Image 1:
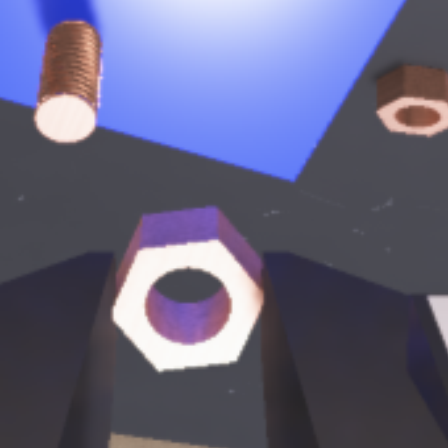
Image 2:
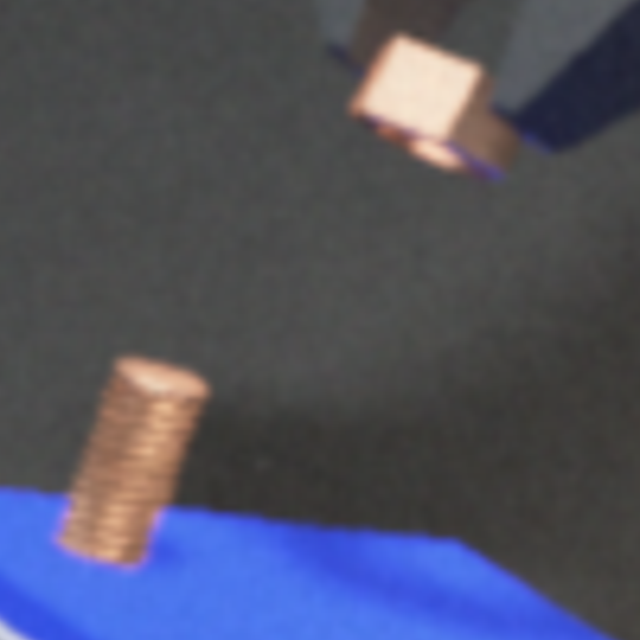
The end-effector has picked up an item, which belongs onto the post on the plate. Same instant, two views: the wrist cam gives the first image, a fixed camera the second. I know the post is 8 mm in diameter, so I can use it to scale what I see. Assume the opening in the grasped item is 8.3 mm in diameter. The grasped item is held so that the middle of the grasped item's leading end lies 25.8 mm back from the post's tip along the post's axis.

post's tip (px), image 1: [65, 119]
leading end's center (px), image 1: [188, 266]
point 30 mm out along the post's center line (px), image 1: [42, 324]
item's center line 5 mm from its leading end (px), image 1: [188, 295]
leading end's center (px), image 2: [425, 148]
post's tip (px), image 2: [161, 376]
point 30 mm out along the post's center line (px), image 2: [282, 41]
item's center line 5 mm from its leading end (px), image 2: [453, 94]
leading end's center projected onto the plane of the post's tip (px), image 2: [321, 436]
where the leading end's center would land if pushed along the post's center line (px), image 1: [182, 99]
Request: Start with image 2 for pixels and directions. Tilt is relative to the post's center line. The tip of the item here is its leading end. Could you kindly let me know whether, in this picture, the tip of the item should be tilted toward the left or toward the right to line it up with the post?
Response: The tip should be tilted toward the right.
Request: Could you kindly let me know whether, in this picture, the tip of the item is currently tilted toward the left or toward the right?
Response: The tip is tilted toward the left.
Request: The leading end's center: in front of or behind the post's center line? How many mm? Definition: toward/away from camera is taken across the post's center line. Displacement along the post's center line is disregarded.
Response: 5.0 mm in front
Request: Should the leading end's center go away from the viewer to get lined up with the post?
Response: yes
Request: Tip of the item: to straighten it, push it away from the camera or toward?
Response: Away
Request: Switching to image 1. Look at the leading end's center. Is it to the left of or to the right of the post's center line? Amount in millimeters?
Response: 14.2 mm right
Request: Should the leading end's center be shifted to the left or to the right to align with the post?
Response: left
